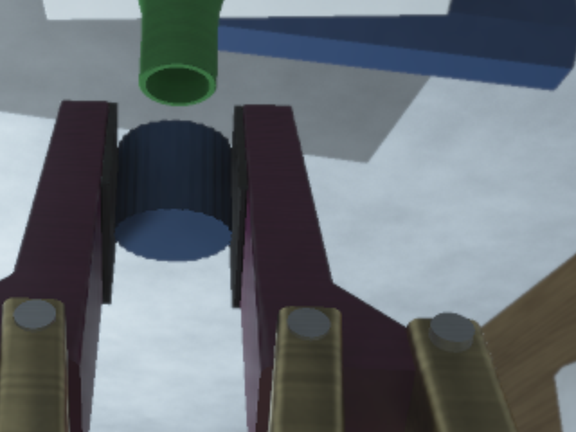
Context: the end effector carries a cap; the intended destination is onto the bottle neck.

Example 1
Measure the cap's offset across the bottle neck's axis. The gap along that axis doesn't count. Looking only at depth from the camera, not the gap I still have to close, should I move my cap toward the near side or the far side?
Toward the near side.
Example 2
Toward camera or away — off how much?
1.5 mm away from the camera.
